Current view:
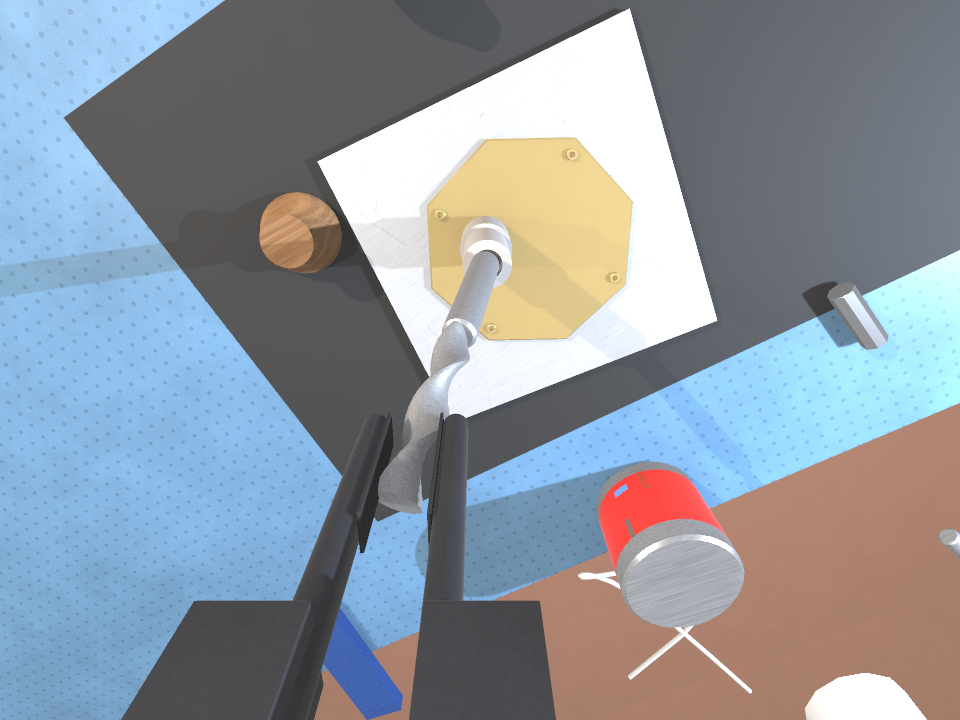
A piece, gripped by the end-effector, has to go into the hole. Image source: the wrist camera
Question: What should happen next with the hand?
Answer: Tilt the piece's back end 10° right and 12° up in the image, pivoting on its leading end. Shift the piece 0.8 mm right and 1.0 mm down in the image. Then push it straight in.
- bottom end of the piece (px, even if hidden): (485, 263)
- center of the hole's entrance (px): (487, 264)
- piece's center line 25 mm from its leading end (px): (475, 291)
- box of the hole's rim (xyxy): [472, 249, 502, 279]
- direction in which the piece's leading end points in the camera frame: [0.17, -0.56, 0.81]
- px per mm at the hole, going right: 2.4
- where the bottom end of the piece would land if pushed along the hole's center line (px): (485, 262)
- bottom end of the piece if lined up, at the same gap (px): (487, 266)
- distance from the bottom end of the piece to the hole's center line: 1.3 mm
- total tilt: 16°
